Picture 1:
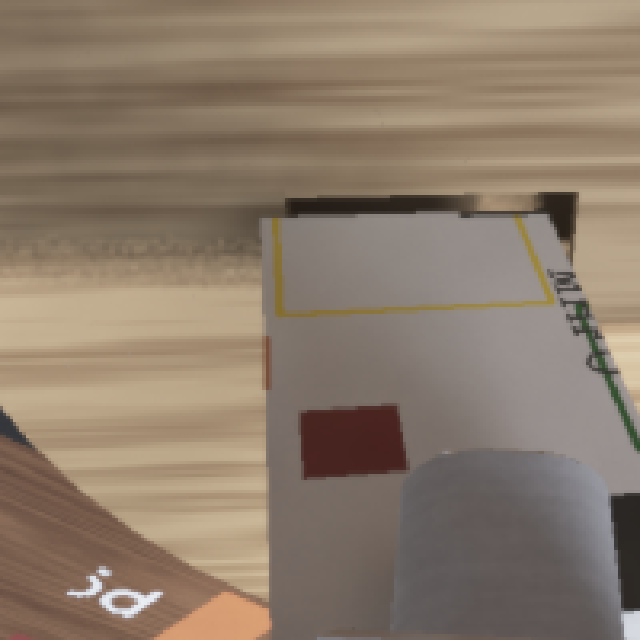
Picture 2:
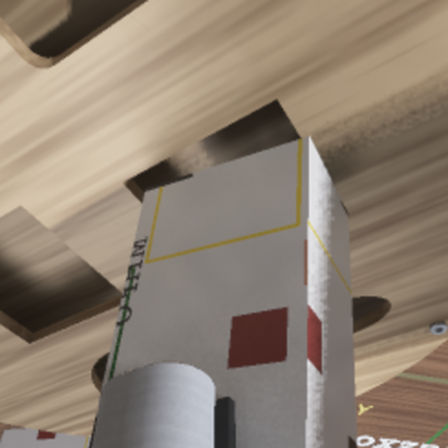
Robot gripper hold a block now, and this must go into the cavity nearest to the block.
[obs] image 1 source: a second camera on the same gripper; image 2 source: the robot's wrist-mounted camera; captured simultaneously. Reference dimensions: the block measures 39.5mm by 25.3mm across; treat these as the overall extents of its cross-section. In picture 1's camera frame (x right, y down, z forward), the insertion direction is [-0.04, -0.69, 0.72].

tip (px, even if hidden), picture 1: (403, 285)
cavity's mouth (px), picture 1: (434, 269)
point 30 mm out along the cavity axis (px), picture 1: (437, 419)
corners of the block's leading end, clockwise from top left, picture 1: (266, 219), (539, 211), (521, 342), (274, 356)
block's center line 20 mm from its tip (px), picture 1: (422, 374)
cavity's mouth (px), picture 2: (227, 185)
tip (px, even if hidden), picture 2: (247, 198)
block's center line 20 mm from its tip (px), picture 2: (241, 270)
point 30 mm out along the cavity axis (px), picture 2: (224, 279)
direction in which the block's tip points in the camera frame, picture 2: [0.09, -0.84, 0.54]
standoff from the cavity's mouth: 5.6 mm
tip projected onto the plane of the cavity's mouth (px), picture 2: (247, 183)
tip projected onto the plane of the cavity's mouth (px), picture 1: (404, 260)

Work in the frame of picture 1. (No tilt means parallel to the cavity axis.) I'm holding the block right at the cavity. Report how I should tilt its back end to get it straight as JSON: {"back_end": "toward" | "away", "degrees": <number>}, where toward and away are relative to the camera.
{"back_end": "away", "degrees": 5.8}

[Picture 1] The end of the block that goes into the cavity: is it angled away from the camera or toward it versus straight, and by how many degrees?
Away from the camera, 5.8°

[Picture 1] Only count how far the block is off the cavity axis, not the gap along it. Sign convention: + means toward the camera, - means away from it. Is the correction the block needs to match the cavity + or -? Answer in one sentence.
The correction is -.

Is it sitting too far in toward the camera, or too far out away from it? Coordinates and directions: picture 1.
Too far in toward the camera

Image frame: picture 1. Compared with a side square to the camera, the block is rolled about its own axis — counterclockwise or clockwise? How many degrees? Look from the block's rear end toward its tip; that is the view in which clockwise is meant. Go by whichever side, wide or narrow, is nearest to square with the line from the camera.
11.8° clockwise

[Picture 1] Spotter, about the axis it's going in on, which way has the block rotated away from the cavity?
Clockwise

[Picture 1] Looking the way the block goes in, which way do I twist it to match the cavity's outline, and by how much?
Counterclockwise, 5.0°

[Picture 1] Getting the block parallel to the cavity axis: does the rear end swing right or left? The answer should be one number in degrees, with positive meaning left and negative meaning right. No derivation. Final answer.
+7.8

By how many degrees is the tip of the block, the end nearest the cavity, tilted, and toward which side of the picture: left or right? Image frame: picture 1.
7.8° to the left
